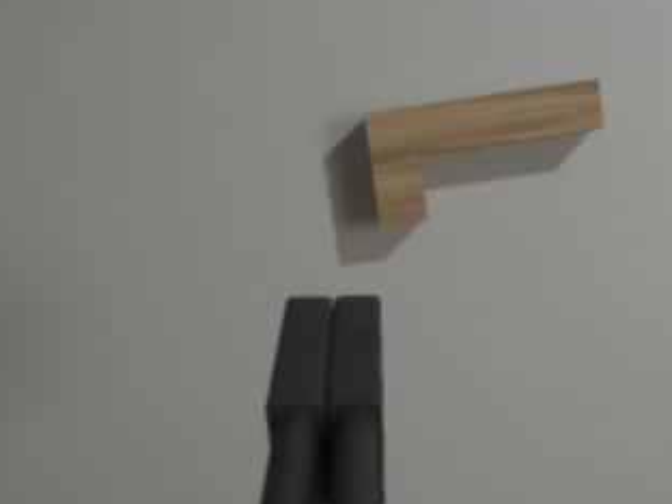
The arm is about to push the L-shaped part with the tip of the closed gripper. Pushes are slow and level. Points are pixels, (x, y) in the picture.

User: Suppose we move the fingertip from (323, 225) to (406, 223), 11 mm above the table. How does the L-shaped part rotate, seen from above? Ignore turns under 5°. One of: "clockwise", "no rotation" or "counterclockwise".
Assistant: counterclockwise

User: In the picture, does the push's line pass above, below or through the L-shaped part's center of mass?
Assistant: Below it

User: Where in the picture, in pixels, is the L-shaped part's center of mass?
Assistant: (462, 137)

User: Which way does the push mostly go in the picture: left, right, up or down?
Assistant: right
